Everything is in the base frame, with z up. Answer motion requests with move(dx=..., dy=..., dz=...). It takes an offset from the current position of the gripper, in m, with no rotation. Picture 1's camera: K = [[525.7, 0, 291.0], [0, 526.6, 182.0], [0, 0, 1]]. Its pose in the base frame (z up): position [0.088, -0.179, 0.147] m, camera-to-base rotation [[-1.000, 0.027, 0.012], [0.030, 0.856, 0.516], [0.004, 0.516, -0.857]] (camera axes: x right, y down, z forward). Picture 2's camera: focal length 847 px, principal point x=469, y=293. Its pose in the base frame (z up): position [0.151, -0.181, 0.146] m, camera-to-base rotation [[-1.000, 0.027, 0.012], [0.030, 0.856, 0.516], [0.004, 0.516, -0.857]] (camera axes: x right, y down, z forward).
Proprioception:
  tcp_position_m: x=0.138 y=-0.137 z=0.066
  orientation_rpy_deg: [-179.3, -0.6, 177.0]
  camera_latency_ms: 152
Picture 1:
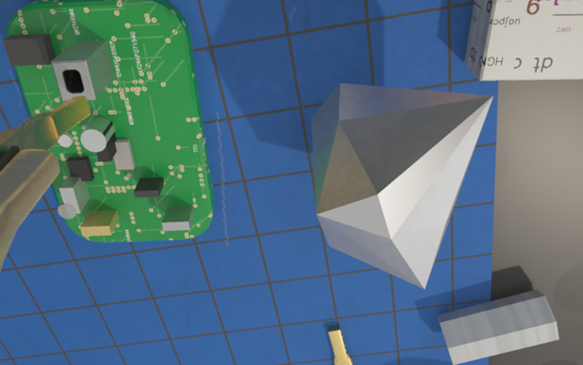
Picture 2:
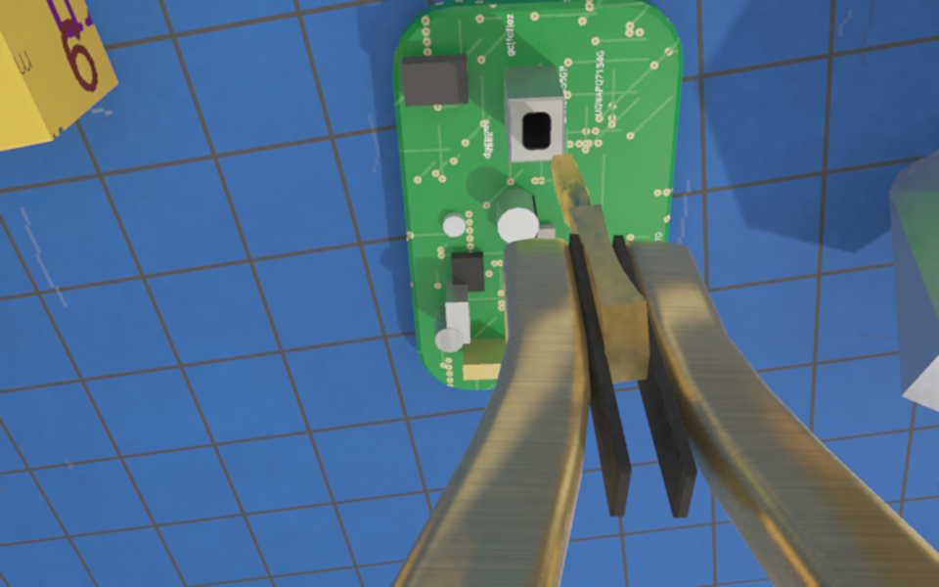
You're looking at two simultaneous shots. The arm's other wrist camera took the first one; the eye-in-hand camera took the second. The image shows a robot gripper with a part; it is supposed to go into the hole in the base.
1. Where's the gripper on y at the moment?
-0.137

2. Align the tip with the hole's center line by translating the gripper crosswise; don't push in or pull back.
move(dx=0.003, dy=-0.004, dz=0.000)

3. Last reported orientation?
[-179.3, -0.6, 177.0]
